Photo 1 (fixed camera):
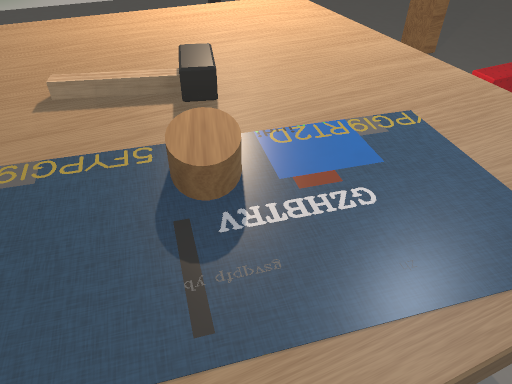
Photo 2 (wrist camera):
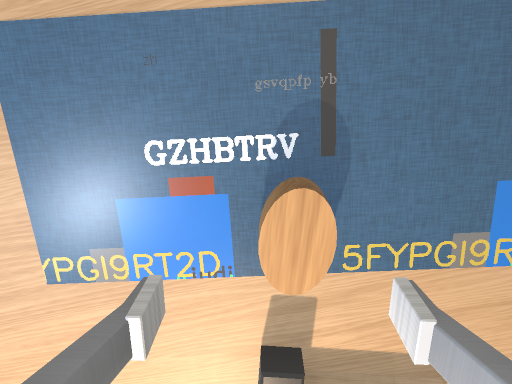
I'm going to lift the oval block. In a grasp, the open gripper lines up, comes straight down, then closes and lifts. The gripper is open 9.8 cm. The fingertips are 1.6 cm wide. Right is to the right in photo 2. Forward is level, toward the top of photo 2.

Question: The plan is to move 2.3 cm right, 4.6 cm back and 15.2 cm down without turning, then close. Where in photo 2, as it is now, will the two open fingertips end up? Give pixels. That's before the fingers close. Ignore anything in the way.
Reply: (239, 241) and (353, 242)

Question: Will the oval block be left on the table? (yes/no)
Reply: no

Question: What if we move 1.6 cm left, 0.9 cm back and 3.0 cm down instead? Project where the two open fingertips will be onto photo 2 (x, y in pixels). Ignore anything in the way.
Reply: (149, 276) and (338, 278)

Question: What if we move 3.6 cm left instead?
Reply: (82, 293) and (307, 295)
